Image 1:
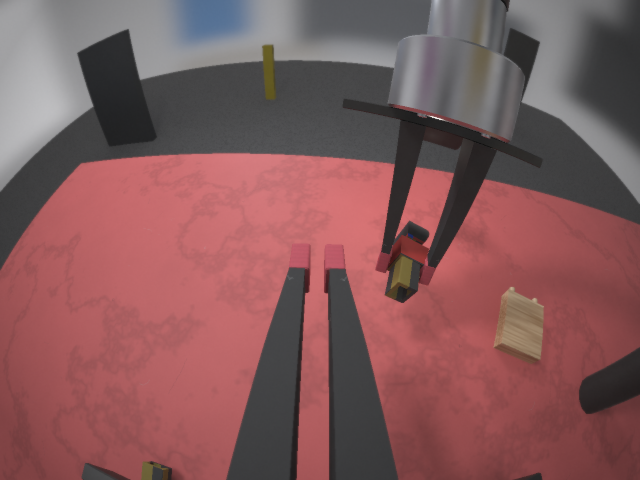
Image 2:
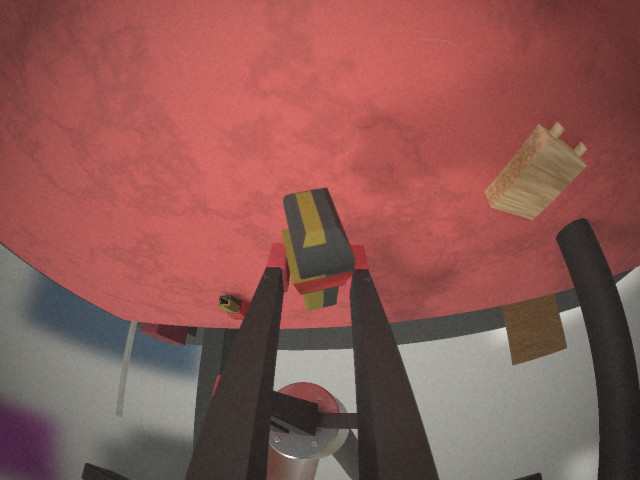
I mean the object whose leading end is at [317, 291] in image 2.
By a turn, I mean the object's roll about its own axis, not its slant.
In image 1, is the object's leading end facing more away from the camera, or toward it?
toward
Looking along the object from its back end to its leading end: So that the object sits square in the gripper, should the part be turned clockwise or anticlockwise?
clockwise
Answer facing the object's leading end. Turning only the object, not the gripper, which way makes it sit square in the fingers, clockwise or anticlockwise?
anticlockwise
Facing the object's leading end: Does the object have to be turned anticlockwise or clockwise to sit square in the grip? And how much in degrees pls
anticlockwise, 14.8°
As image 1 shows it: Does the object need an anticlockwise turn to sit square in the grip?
yes
